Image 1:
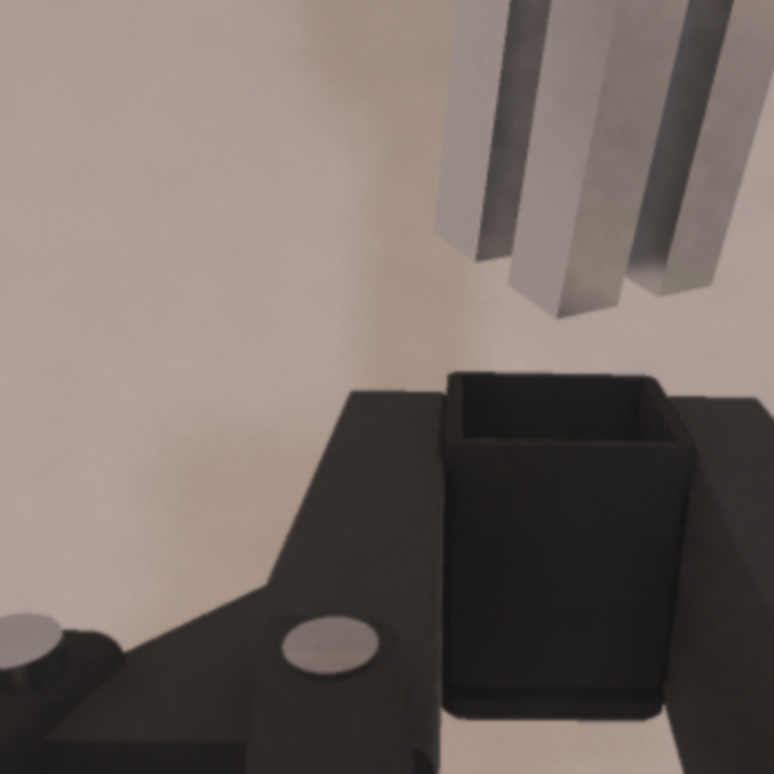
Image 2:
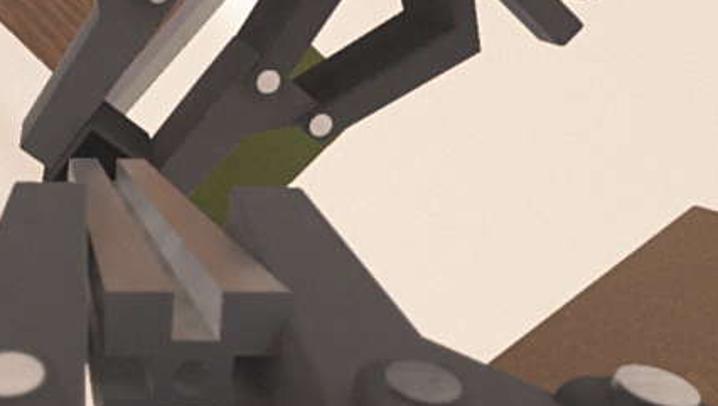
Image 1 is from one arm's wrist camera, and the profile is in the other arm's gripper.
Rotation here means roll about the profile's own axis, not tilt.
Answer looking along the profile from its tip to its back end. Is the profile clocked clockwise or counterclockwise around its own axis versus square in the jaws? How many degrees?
0°

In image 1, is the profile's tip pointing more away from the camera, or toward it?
away
